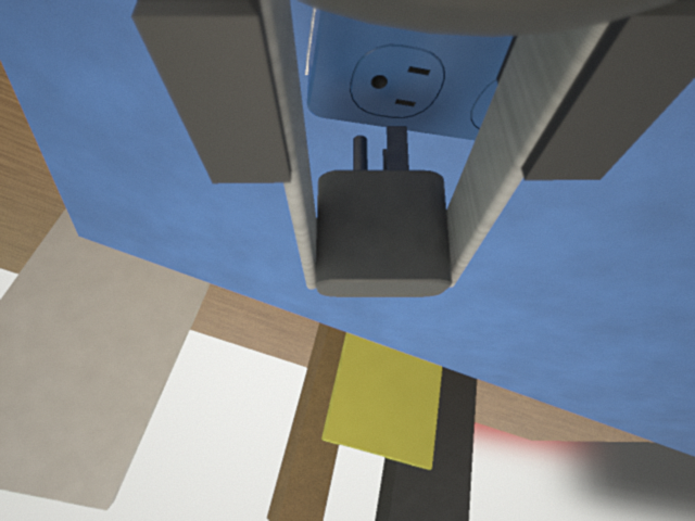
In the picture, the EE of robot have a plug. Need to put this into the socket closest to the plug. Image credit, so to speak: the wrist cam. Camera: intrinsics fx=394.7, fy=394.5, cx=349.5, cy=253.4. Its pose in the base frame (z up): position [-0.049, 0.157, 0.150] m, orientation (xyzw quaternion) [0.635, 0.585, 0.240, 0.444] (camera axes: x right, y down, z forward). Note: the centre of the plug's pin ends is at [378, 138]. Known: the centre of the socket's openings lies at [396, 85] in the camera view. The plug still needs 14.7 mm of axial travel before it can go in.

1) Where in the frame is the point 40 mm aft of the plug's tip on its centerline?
[381, 257]

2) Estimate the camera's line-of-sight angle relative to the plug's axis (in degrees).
57 deg

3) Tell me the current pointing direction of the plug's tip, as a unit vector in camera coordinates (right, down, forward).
[0.00, -0.96, 0.29]

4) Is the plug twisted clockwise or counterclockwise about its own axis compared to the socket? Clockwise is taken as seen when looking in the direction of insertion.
counterclockwise

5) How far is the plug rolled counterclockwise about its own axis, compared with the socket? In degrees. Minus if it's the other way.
12

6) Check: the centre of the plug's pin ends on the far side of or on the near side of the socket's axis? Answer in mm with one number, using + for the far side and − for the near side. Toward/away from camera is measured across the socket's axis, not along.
7

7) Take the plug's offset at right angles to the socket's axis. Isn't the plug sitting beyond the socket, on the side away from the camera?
Yes

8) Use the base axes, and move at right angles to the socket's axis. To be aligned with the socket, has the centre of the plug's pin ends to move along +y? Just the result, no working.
yes

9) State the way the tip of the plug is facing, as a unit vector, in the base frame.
[-0.27, -0.16, -0.95]

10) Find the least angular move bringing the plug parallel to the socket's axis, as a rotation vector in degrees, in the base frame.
[-3, -10, 2]

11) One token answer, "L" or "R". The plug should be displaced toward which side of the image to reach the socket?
R

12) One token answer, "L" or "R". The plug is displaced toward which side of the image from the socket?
L

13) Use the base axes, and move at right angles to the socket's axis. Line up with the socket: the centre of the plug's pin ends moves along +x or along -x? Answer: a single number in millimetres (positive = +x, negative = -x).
-7

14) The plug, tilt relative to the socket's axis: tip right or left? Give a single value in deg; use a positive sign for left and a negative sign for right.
-3

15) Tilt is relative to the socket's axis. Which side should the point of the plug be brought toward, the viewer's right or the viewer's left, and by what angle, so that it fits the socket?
The viewer's left, 3°

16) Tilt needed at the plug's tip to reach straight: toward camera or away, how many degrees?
Away, 10°

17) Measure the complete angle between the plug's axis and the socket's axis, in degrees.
10 deg
